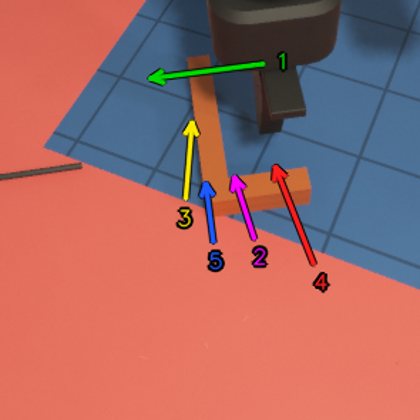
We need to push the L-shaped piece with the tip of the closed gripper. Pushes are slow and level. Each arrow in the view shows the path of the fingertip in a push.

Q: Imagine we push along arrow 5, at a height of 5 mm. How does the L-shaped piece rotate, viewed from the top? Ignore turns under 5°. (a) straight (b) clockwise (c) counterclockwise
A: b
